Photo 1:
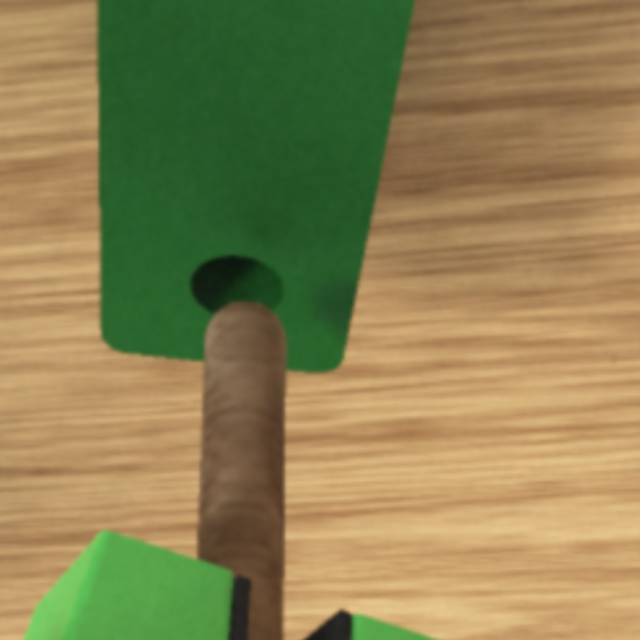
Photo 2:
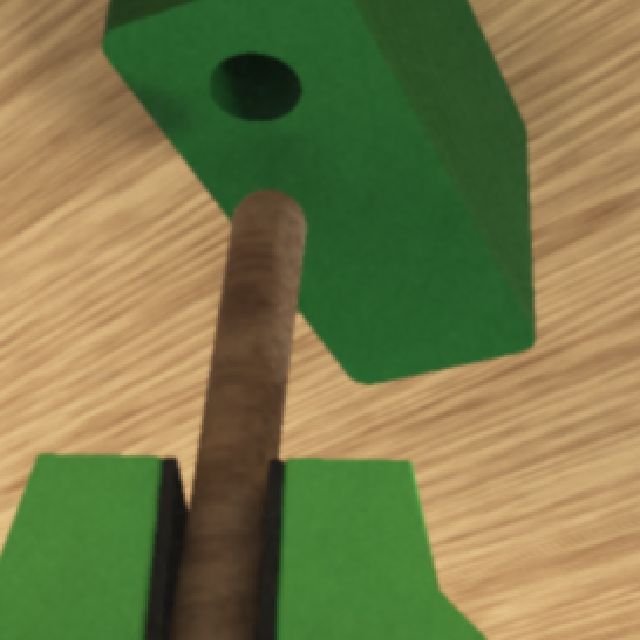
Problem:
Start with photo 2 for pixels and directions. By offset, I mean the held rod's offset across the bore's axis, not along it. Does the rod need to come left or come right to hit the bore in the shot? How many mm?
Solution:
Left, 2.3 mm
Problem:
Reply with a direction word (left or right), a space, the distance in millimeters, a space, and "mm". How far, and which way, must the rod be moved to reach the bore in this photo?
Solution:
left 2.3 mm
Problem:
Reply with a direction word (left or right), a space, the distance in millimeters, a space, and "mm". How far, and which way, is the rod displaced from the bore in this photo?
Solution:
right 2.3 mm
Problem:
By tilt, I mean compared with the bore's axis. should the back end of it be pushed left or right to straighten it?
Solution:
right
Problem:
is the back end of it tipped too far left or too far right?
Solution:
left
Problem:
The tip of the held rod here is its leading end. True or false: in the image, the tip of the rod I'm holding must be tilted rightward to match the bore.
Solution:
False
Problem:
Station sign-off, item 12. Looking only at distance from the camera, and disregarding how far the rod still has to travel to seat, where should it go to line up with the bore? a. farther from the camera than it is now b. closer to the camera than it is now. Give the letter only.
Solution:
b
